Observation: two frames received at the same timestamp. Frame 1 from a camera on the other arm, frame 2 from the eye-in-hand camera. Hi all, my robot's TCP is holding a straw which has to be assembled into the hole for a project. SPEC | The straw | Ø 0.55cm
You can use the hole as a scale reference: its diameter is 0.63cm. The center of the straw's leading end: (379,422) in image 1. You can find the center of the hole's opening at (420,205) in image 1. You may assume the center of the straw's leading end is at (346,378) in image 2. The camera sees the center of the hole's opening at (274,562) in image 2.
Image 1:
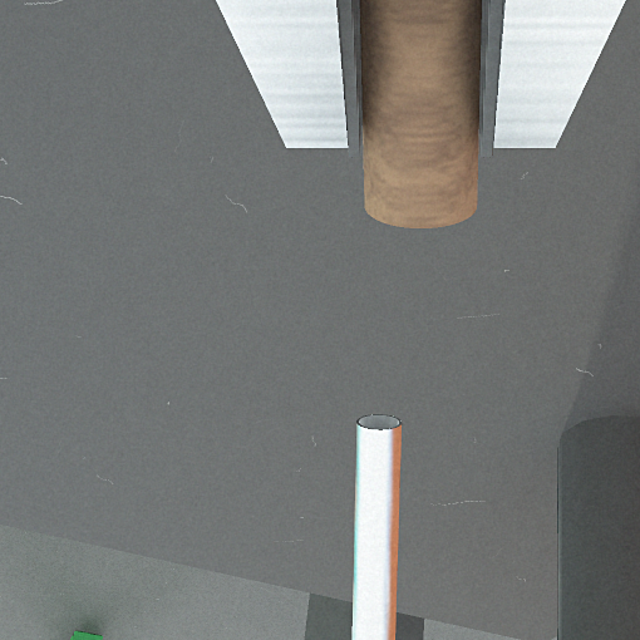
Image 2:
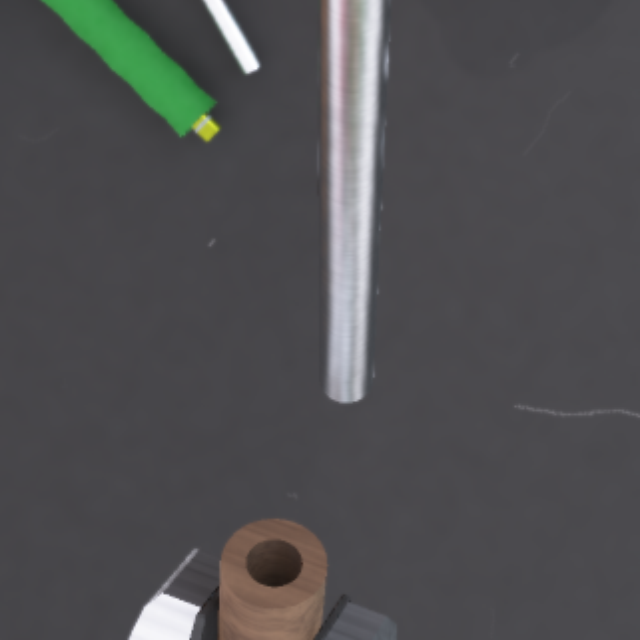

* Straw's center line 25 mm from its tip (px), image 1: (374,609)
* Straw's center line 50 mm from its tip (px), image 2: (352,91)
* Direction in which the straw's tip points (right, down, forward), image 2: [-0.02, 0.58, 0.81]
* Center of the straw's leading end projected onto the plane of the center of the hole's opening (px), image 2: (328,552)
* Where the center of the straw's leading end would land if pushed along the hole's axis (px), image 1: (374,191)
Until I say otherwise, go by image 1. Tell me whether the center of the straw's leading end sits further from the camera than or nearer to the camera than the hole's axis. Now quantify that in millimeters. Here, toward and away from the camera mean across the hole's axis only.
Further, 4 mm
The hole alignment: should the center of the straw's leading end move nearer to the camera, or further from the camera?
Nearer
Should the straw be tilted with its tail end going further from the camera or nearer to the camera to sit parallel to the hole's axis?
Further
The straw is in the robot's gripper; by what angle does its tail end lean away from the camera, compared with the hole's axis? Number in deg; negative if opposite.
-14
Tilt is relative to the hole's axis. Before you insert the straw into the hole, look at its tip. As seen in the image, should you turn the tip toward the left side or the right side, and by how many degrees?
The left side, 2 degrees
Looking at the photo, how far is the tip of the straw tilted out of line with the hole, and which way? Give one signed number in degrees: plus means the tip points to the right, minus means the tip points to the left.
2°
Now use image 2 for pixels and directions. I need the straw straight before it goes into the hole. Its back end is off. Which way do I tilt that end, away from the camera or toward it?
Away from the camera.
